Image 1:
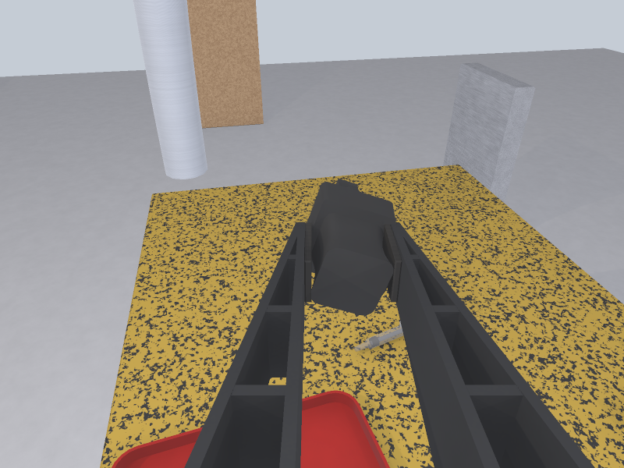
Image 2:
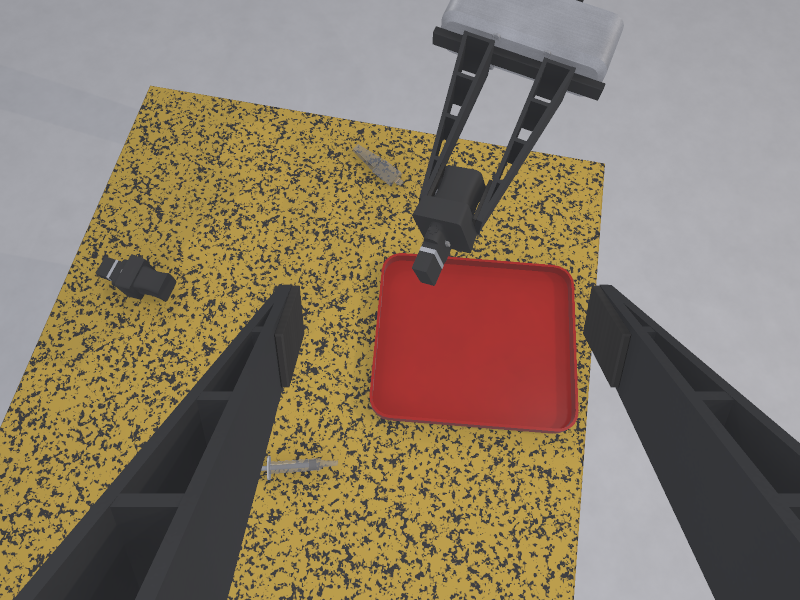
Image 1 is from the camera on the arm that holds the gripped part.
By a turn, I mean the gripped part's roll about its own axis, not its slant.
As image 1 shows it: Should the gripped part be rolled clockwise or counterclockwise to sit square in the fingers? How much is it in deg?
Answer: Counterclockwise, 18°
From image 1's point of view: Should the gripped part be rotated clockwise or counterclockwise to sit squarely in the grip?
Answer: Counterclockwise
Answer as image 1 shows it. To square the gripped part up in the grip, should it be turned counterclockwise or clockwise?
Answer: Counterclockwise
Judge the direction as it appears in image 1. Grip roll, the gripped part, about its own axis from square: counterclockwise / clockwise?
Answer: Clockwise
